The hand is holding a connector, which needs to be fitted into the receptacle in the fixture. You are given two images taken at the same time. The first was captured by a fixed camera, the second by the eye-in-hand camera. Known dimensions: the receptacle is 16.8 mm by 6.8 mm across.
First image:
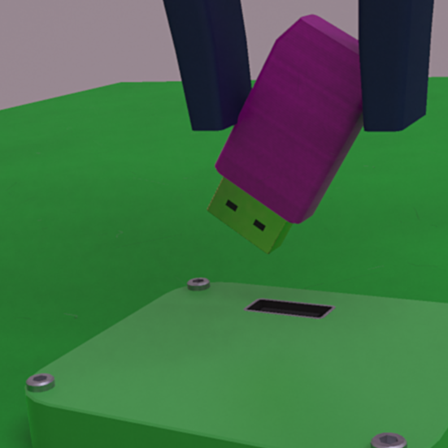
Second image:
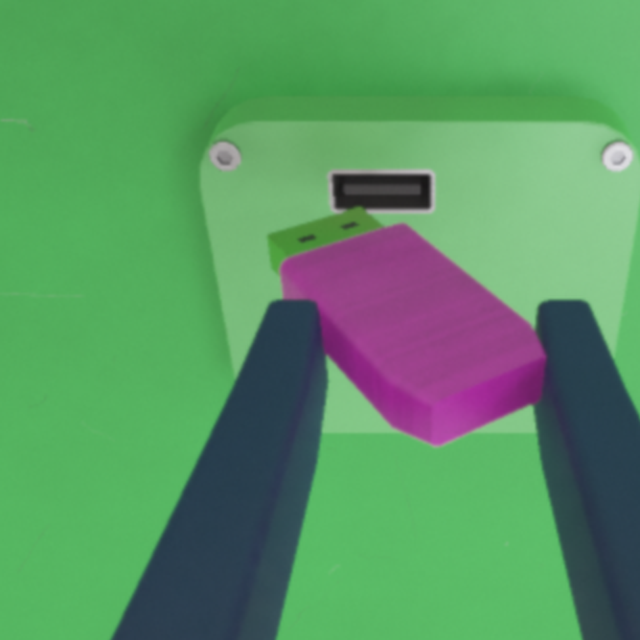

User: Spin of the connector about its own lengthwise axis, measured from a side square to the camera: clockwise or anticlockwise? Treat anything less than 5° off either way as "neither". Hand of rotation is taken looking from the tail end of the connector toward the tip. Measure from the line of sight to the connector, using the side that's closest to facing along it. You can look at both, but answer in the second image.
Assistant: Clockwise
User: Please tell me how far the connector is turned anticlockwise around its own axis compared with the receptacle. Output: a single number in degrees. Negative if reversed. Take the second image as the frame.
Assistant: 0
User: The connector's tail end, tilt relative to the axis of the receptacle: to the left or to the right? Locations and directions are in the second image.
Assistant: Right
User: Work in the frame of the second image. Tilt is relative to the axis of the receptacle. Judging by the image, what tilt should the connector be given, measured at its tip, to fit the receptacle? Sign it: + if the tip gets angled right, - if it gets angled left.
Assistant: 32°
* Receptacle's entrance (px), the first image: (289, 308)
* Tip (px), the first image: (243, 228)
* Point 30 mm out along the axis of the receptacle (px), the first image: (278, 166)
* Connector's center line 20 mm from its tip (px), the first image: (284, 150)
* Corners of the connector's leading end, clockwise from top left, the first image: (205, 210), (220, 203), (280, 246), (267, 255)
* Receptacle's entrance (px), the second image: (382, 191)
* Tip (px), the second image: (316, 236)
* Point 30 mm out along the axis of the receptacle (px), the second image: (373, 287)
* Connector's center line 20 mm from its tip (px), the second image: (381, 298)
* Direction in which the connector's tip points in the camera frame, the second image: [-0.54, -0.54, 0.64]
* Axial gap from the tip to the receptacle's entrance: 1.64 cm
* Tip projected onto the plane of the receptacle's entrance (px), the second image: (326, 188)
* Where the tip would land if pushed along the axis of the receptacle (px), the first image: (249, 303)
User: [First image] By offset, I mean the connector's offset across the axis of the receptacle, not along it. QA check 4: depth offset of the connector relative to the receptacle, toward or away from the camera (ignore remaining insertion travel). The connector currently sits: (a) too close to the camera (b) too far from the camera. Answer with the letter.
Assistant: b
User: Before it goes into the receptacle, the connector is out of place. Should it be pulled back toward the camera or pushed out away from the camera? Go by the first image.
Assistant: Pulled back
